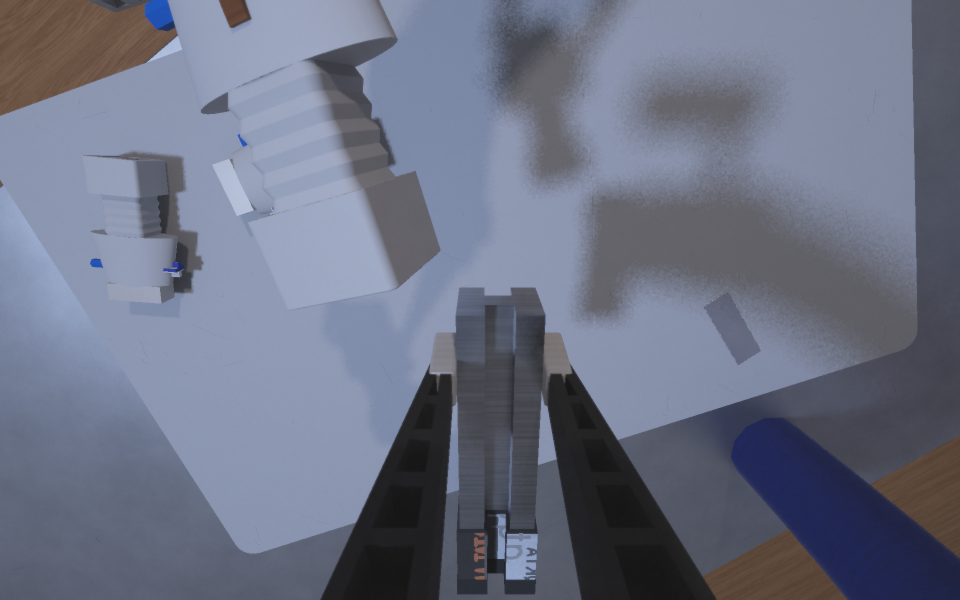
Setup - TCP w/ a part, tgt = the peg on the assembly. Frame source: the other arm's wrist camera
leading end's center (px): [369, 278]

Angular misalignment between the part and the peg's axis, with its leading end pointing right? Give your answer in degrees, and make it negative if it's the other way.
+16

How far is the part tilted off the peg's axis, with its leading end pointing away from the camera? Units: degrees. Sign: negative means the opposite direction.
-2

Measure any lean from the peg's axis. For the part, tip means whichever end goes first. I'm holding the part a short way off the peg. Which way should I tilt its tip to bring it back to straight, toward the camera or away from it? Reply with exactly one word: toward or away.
away
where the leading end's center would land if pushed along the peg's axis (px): [370, 298]
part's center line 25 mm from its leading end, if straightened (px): [360, 177]
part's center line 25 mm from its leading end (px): [332, 181]

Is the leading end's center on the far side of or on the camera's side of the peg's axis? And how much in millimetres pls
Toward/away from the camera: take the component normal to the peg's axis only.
4.8 mm to the far side

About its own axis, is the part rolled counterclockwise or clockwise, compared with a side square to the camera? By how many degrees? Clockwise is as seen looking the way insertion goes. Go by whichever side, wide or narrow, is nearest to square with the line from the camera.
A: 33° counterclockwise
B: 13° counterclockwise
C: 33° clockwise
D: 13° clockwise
C

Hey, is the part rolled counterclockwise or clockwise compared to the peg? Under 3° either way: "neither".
clockwise

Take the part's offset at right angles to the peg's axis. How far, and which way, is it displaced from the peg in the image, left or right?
33.0 mm left

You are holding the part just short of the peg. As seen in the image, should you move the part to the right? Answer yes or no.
Yes
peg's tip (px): [498, 300]
